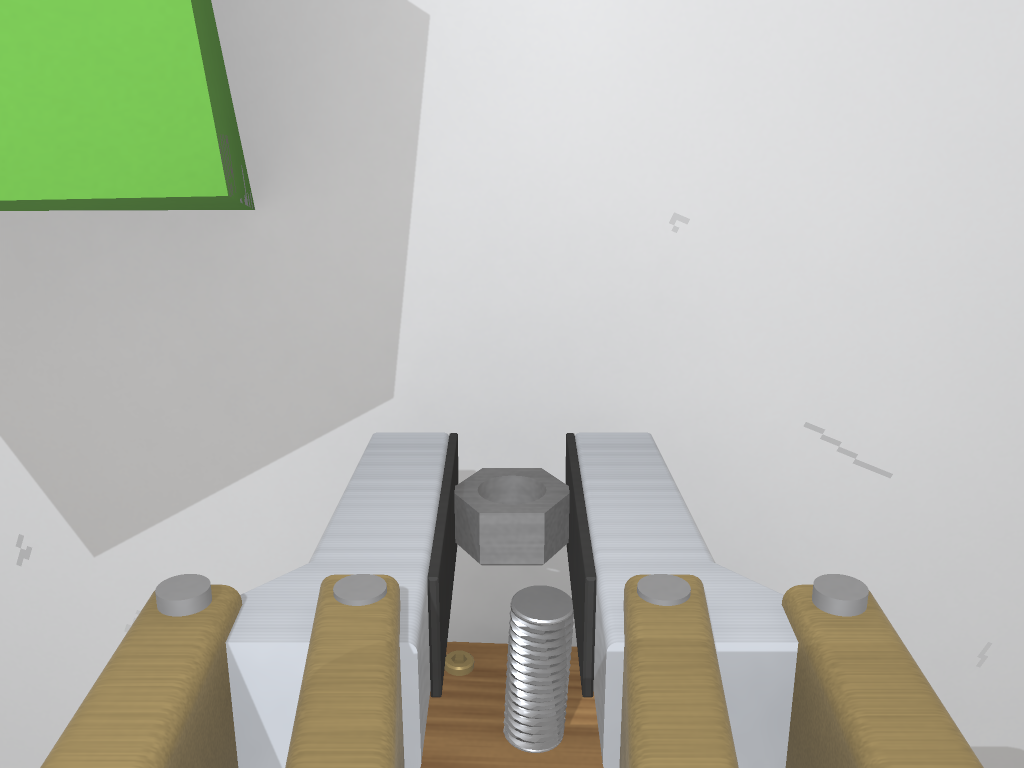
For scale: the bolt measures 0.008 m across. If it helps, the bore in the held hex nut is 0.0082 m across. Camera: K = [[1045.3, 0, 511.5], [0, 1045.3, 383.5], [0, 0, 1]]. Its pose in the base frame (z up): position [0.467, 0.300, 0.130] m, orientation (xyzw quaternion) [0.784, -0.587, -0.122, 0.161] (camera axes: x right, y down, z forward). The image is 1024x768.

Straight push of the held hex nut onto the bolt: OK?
No. Tilt the held hex nut's rear end 2.9° right and 4.3° toward the camera, pivoting on its leading end. Move the held hex nut 4.2 mm right and 2.7 mm toward the camera. Then guide it straight on.
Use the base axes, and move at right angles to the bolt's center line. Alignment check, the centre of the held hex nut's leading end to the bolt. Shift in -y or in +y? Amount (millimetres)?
-y, 4.0 mm
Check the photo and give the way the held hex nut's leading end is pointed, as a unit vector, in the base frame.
[-0.96, -0.28, 0.08]
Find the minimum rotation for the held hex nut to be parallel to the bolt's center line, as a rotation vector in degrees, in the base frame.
[1, -4, -3]
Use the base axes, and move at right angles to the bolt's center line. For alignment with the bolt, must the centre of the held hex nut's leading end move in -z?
No
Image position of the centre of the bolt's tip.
[542, 602]
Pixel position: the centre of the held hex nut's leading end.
[511, 540]
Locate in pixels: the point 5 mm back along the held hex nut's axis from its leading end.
[511, 503]
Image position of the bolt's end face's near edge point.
[542, 621]
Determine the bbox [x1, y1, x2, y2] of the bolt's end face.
[511, 584, 574, 621]
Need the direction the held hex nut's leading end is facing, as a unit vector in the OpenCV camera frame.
[0.00, 0.95, 0.32]
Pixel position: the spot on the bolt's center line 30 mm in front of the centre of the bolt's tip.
[558, 374]
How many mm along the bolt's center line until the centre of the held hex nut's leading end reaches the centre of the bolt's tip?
6.7 mm
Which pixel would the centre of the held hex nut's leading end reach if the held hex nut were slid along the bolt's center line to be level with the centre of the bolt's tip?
[509, 587]
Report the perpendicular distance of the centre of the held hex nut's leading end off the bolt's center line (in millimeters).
5.0 mm
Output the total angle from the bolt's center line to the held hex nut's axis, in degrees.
5.2°
